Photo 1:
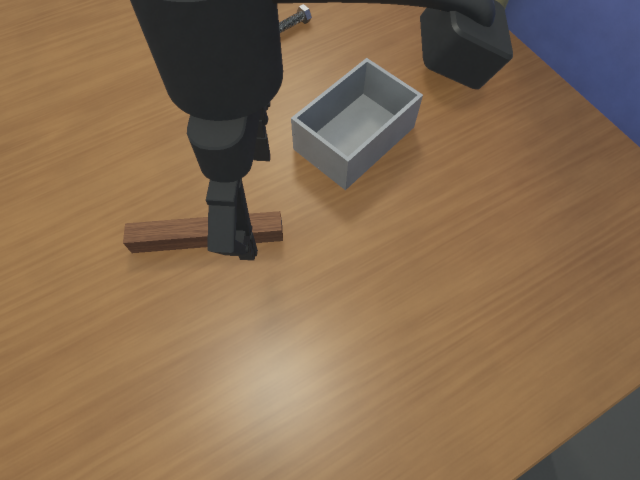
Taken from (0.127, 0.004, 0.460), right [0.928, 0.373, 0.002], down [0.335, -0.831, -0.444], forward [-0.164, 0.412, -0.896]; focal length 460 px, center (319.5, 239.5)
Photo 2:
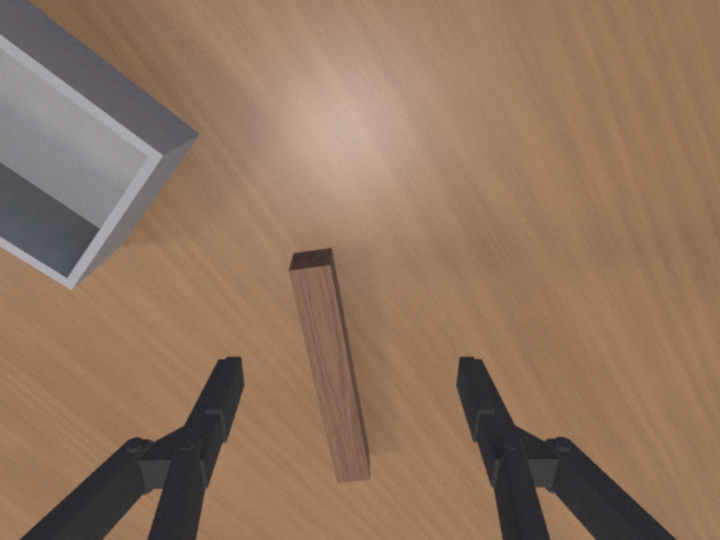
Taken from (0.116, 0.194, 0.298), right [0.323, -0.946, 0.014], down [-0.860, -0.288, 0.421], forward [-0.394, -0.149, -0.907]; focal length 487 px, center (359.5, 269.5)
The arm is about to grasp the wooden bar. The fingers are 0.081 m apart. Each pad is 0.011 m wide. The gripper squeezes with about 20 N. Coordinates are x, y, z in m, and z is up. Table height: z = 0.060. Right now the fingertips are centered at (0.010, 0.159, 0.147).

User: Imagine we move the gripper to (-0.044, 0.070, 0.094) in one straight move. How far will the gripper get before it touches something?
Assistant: All the way
